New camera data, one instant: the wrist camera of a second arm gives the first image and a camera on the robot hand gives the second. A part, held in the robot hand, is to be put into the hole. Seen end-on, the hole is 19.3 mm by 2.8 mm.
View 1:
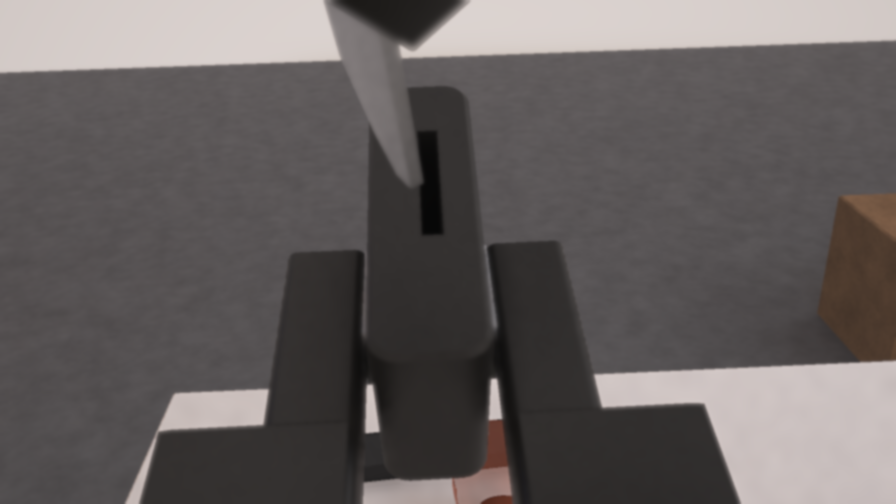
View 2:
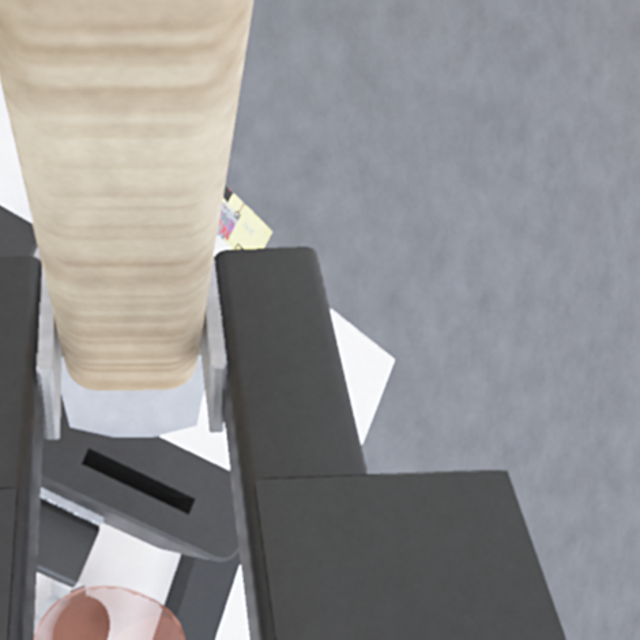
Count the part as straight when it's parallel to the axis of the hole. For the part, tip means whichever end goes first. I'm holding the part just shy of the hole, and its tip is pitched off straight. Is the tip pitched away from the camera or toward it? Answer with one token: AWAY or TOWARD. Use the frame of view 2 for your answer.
AWAY
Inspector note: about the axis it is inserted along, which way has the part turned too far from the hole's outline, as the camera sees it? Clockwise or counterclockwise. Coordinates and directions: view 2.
counterclockwise
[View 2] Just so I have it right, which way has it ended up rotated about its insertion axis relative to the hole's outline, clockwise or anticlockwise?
Anticlockwise
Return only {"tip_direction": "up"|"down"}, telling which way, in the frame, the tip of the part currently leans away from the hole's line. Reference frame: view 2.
{"tip_direction": "down"}
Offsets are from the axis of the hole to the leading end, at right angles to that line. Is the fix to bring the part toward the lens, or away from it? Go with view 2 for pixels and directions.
Away from the lens, 3.9 mm.
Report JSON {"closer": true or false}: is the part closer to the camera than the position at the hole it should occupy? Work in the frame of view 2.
{"closer": true}
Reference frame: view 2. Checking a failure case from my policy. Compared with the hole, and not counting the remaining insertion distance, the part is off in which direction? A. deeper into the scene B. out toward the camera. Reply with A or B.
B
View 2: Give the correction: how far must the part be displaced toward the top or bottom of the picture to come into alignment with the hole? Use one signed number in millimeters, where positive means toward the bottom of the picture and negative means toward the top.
+7.1 mm
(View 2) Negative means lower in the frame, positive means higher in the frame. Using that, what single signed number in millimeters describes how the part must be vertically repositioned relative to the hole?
-7.1 mm
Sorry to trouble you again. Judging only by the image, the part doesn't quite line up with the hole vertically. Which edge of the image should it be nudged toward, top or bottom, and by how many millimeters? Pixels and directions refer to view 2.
Bottom, 7.1 mm
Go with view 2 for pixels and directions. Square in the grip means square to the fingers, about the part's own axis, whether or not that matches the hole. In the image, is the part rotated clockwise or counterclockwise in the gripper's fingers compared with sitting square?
clockwise
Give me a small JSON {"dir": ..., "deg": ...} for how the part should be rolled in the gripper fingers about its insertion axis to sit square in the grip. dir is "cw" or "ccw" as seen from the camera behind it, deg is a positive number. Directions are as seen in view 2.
{"dir": "ccw", "deg": 2}
